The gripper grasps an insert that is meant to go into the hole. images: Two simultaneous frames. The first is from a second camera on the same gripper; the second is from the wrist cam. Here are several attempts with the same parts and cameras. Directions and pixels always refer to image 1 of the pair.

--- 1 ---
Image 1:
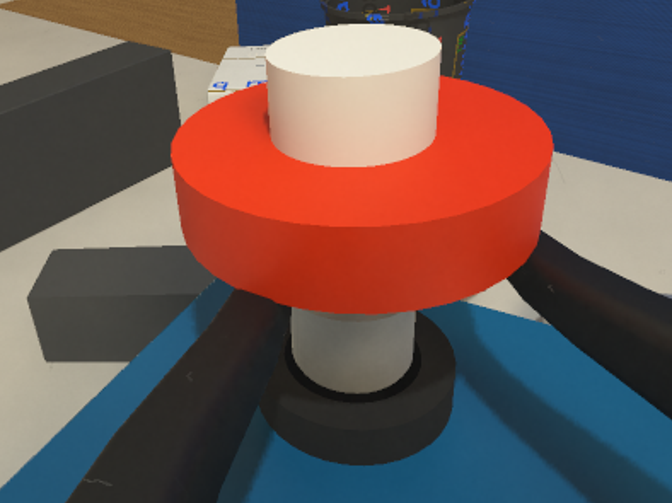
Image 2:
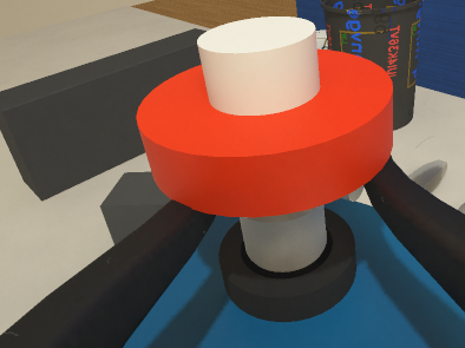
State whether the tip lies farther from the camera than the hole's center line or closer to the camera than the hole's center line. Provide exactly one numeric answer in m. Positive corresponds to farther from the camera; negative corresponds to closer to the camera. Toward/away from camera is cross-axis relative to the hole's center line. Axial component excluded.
0.0000
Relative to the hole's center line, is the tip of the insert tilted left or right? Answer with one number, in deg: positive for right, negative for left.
0.0
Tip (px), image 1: (351,352)
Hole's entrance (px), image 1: (351,352)
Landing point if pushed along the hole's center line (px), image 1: (351,352)
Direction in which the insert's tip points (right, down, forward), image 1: [0.10, 0.87, 0.48]

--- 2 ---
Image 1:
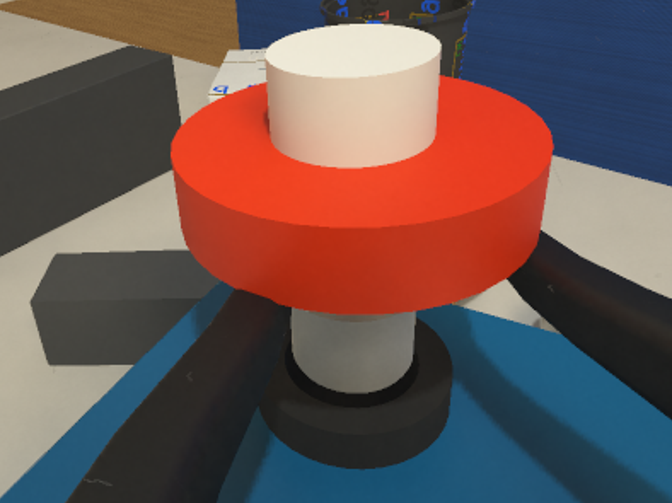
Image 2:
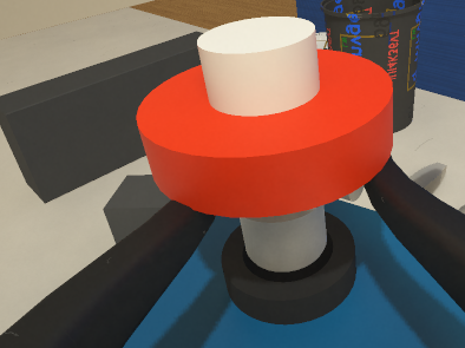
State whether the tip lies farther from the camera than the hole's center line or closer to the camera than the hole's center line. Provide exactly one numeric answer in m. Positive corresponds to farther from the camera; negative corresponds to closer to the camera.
-0.0012
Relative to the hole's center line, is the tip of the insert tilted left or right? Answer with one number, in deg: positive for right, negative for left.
+0.1
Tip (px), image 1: (351,352)
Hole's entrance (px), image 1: (350,358)
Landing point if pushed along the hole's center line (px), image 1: (351,362)
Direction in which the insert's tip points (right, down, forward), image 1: [0.10, 0.87, 0.48]

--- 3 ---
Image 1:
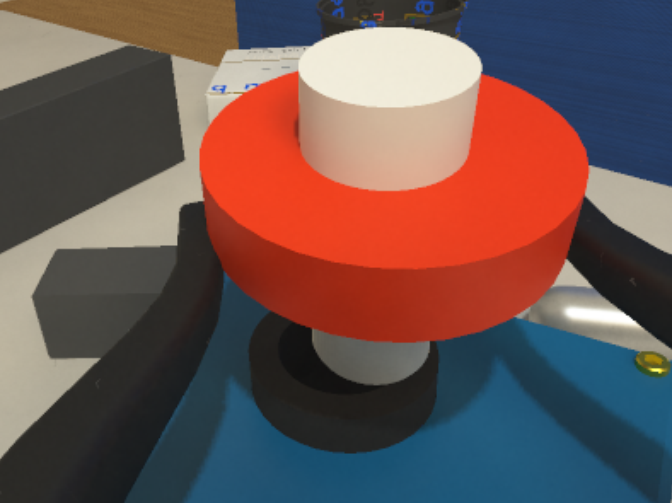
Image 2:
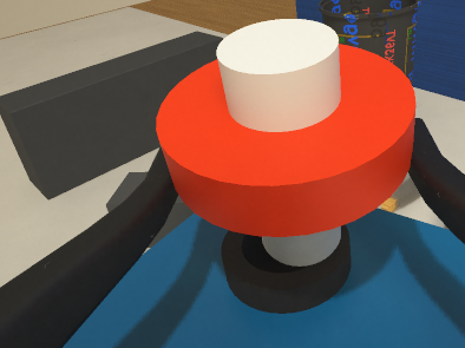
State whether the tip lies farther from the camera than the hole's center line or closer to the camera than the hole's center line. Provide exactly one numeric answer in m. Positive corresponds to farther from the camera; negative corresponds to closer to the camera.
-0.0013
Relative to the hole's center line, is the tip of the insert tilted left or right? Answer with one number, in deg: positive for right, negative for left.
-1.6
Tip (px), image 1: (369,340)
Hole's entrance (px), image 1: (341,347)
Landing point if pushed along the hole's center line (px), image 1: (369,353)
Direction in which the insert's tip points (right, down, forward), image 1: [0.10, 0.80, 0.60]

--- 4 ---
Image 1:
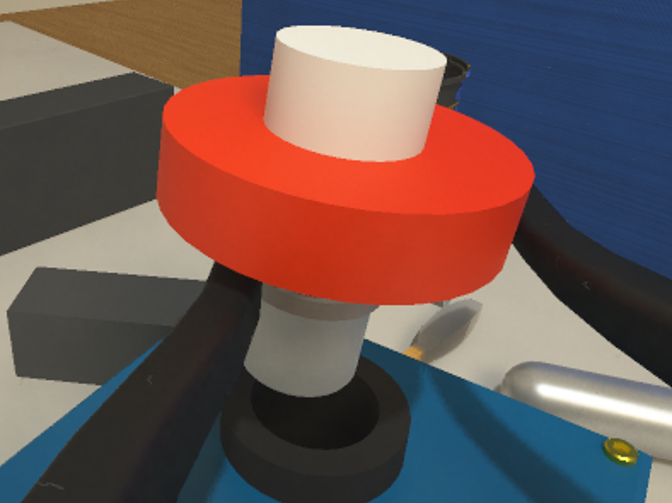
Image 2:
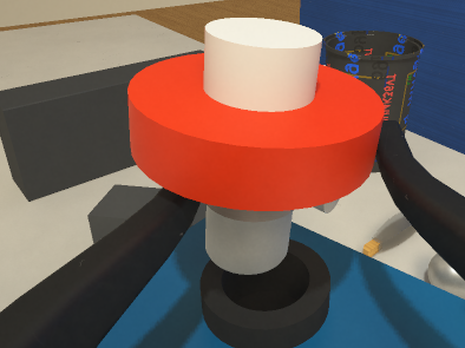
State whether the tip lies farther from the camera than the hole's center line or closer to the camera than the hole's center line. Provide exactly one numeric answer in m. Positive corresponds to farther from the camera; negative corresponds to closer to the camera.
-0.0031
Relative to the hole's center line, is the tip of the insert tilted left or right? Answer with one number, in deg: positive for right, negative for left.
-5.3
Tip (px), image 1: (295,357)
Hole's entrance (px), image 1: (314,400)
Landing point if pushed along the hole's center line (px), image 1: (291,409)
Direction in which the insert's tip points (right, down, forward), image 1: [-0.11, 0.89, 0.44]
